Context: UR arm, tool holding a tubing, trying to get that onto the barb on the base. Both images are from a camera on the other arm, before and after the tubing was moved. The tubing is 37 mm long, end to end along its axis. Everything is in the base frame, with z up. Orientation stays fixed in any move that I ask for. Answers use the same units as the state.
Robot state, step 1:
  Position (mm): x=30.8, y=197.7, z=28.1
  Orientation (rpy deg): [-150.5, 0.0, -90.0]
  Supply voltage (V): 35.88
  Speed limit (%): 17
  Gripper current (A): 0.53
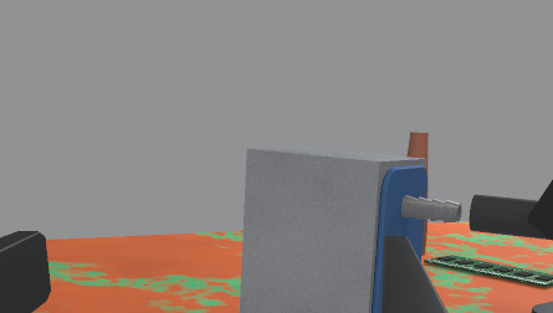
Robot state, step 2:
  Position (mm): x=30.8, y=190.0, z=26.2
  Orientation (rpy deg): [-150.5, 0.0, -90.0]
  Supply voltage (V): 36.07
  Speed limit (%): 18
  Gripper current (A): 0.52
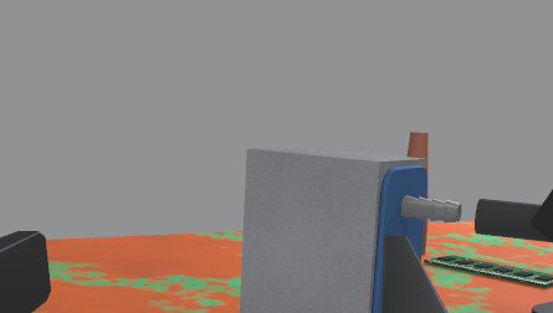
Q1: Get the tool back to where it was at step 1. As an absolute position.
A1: x=30.8, y=197.7, z=28.1

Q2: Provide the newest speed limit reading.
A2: 18%
